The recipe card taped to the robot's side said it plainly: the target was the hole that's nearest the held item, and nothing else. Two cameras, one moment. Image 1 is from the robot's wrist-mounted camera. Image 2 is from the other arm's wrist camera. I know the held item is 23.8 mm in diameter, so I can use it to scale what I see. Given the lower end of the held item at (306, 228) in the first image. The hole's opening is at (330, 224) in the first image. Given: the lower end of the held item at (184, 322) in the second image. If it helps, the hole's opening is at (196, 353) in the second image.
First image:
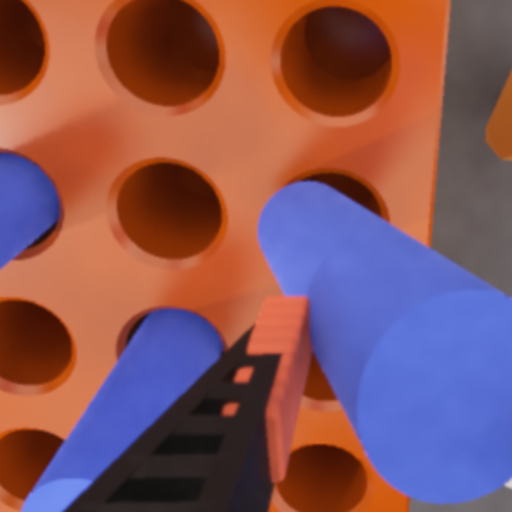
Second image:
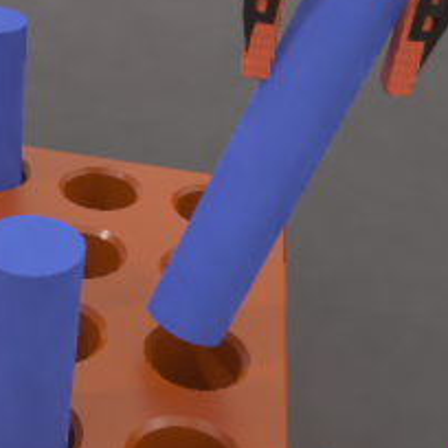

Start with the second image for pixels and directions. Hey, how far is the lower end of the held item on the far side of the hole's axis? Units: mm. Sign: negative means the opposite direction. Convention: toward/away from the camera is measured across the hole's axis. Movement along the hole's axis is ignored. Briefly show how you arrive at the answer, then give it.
The second image: leading end at (184, 322), hole at (196, 353)
The first image: leading end at (306, 228), hole at (330, 224)
Let g be the gap along the axis, d the offset away from the second image's camera, and s the offset to the right in the second image
s ≈ -5.2 mm
In the second image it looks 8.1 mm out along the axis: 0.77 g + 0.64 d + 0.01 s = 8.1
In the first image it looks 2.4 mm out along the axis: 0.42 g - 0.9 d - 0.15 s = 2.4
Solving: g = 8.7 mm, d = 2.3 mm
Final answer: 2.3
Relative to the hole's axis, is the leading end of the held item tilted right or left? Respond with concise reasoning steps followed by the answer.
Leading end at (184, 322)
50 mm back along its center line: (264, 170)
If it were straight, that would be at (211, 172)
The difference has a component of 52.3 px right
At about 3.81 px/mm, that's 52.3 / 3.81 = 13.7 mm
Its tail end leans asin(13.7 / 50) = 16° that way, so its leading end points left
Final answer: Left
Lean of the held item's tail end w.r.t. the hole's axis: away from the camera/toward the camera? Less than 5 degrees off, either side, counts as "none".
Away
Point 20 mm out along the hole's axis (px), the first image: (321, 259)
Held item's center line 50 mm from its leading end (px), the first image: (351, 277)
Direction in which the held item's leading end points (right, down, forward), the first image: [-0.30, -0.07, 0.95]
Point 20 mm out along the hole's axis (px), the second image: (207, 299)
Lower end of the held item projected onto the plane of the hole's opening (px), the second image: (180, 345)
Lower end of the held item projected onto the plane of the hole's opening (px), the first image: (310, 215)
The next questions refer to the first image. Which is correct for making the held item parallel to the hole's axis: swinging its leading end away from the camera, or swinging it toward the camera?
Toward
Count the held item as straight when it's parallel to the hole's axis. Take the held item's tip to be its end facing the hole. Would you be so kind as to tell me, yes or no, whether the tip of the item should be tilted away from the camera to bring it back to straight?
No
